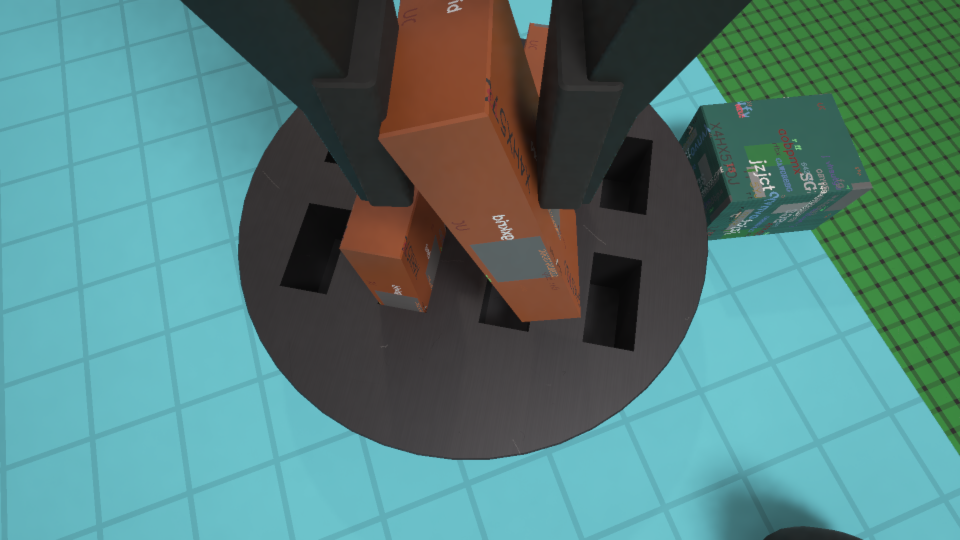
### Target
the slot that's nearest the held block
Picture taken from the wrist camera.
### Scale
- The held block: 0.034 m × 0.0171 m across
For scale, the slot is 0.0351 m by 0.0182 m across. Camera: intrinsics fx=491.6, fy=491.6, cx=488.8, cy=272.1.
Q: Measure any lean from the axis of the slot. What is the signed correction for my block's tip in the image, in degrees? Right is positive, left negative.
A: -18.4°
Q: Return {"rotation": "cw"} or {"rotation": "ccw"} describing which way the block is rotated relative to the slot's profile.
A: {"rotation": "ccw"}
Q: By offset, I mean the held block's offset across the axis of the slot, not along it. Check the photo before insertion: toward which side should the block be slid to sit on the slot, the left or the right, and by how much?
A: The left, 11.5 mm
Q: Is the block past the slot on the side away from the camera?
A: No
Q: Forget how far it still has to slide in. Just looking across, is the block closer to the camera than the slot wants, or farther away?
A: closer
